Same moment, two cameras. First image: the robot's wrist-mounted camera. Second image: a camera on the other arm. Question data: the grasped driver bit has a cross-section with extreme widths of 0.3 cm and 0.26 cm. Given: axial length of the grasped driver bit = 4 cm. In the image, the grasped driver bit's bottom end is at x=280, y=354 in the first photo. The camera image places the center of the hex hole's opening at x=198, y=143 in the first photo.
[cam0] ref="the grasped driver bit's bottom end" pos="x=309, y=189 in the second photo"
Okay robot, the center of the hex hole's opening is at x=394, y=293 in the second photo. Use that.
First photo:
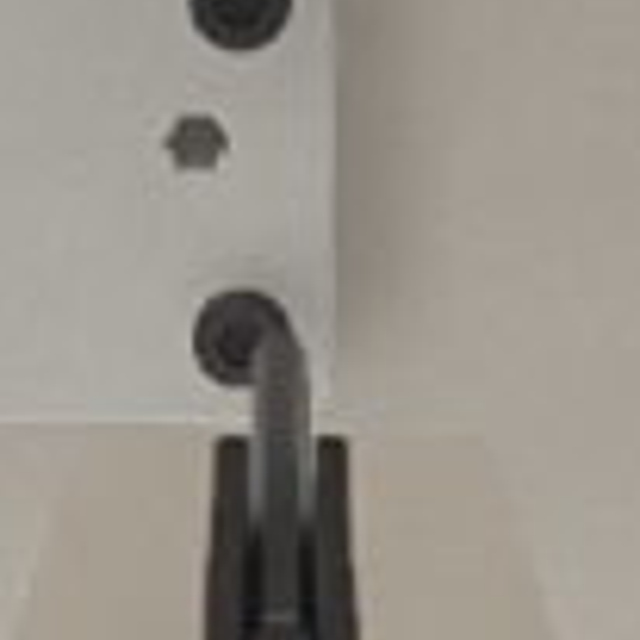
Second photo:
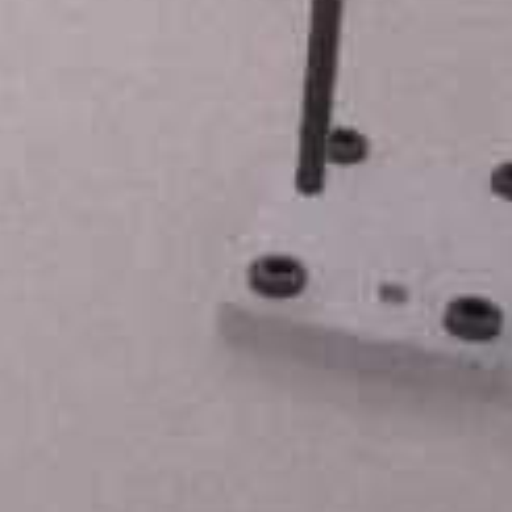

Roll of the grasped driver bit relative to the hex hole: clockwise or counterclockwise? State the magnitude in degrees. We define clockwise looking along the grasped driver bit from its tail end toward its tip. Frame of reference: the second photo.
Hard to tell from this view: somewhere between 22.0° clockwise and 7.0° counterclockwise. A closer look or another angle would help.

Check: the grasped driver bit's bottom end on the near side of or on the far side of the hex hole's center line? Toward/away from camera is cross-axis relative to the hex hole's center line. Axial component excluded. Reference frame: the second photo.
near side

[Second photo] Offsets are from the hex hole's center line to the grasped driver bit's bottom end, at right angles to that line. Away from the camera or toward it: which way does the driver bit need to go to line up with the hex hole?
away

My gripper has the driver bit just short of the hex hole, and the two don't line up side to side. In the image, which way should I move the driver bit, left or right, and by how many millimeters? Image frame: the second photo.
Right, 9.4 mm

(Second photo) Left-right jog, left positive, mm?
-9.4 mm
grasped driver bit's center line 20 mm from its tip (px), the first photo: x=280, y=480
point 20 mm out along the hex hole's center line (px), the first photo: x=188, y=234
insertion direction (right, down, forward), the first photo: [-0.02, -0.38, 0.93]
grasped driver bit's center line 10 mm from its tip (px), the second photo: x=318, y=97
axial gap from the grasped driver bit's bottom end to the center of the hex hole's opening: 12.8 mm
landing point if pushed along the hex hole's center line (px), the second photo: x=298, y=300
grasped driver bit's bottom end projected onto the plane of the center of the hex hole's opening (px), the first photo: x=280, y=288

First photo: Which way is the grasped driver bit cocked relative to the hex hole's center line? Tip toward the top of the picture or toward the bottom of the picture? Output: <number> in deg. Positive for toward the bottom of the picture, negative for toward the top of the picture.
0.0
